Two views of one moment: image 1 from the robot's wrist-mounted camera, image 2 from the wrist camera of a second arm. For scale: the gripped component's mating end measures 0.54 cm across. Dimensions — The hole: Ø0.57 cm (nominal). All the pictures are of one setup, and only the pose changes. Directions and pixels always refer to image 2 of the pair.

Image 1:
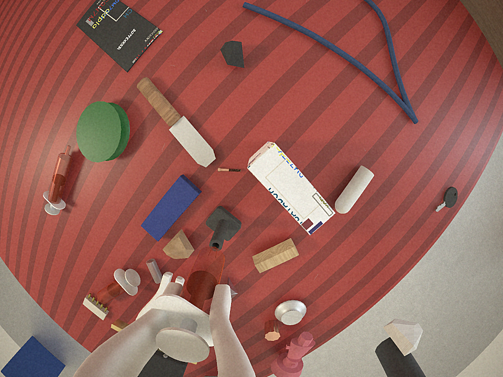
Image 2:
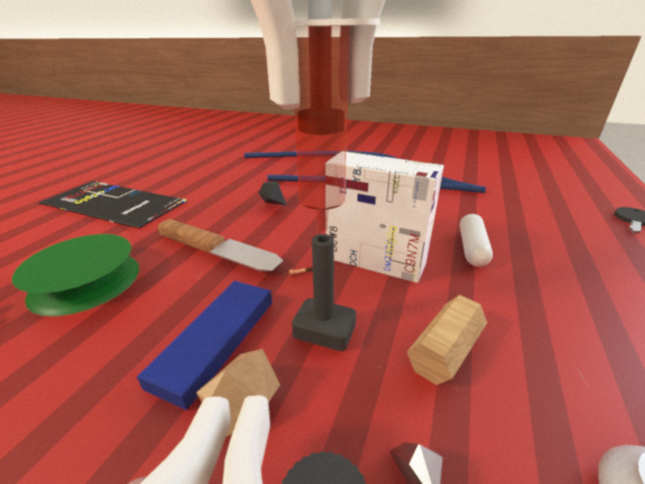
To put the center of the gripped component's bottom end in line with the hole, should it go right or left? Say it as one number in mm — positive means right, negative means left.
0.0
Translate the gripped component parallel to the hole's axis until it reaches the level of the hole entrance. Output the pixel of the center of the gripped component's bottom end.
[322, 239]

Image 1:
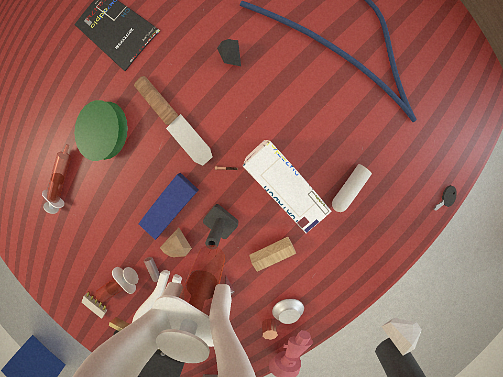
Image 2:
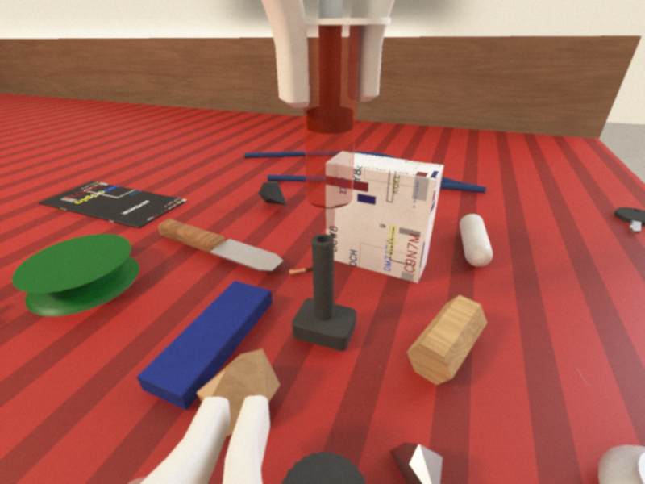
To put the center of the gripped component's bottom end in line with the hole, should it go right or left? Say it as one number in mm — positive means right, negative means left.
-3.0
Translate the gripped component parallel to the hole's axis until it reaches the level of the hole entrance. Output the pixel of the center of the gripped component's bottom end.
[329, 237]

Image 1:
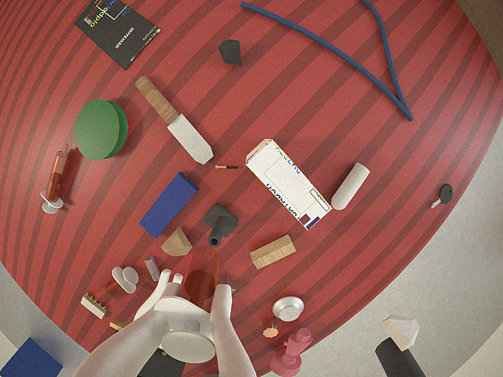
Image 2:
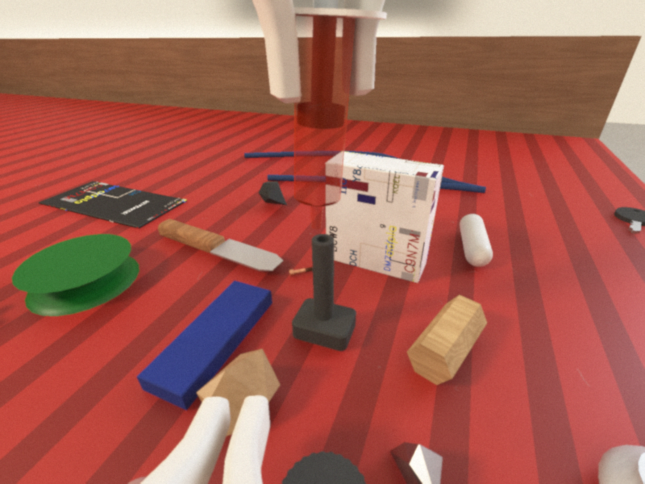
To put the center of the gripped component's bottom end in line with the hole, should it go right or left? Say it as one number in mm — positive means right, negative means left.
2.9
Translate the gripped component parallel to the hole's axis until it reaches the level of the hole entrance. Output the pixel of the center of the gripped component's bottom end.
[316, 242]

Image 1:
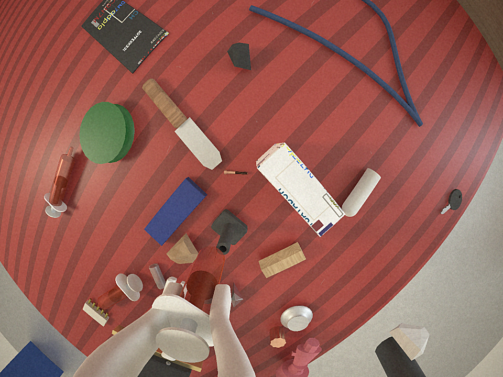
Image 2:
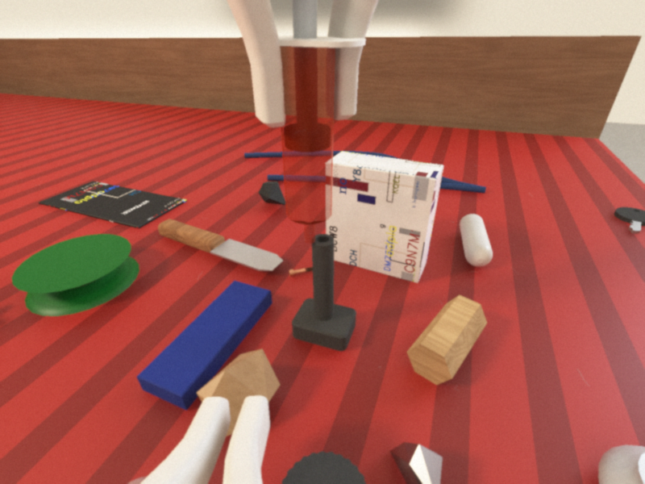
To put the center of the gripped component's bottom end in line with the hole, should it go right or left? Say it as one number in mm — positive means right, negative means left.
5.9
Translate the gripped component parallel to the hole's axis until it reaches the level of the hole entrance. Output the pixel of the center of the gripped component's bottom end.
[309, 241]

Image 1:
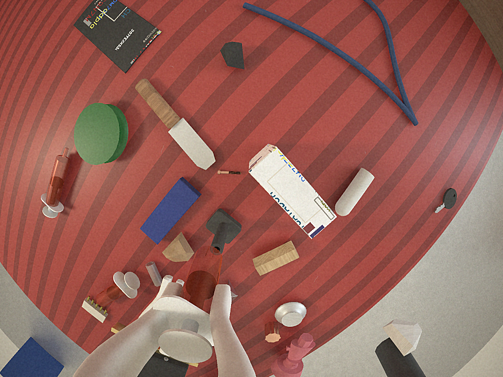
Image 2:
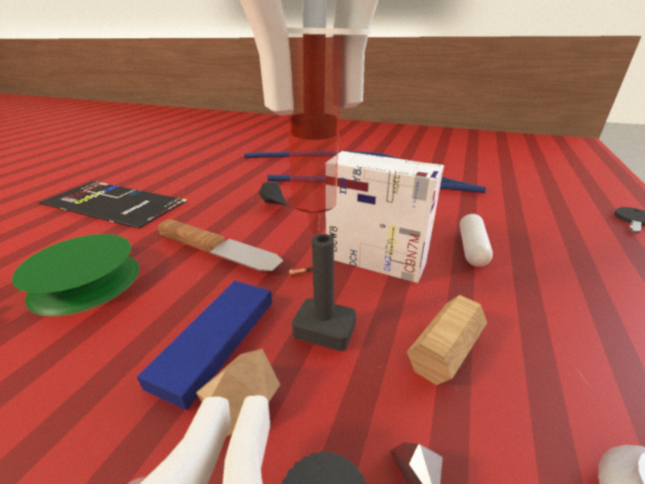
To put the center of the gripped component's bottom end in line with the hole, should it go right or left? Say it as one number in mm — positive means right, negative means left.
4.0
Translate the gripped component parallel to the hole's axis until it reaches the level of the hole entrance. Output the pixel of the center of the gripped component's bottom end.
[313, 237]
